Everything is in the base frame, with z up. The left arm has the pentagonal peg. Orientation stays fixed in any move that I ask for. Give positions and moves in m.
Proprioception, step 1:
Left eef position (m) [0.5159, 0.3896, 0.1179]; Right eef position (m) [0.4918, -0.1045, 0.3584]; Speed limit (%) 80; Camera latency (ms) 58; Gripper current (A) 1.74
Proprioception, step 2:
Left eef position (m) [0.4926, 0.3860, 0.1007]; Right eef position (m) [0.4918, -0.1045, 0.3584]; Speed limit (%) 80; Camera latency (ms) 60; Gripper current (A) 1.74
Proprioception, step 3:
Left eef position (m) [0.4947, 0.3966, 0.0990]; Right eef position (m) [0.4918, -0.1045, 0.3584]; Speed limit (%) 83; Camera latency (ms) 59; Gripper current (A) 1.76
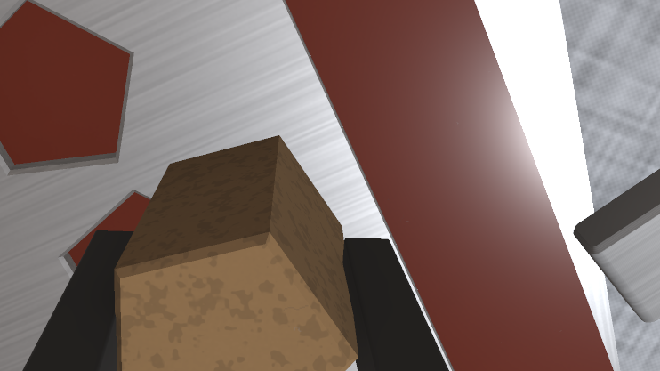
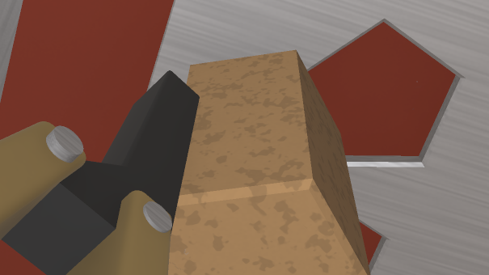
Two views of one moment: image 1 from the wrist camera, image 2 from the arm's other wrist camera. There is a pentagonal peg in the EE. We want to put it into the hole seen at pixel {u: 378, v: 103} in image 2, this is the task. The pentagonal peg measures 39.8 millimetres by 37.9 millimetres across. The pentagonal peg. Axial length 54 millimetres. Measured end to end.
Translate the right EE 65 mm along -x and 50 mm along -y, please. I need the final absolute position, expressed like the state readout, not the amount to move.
[0.4268, -0.1545, 0.3584]
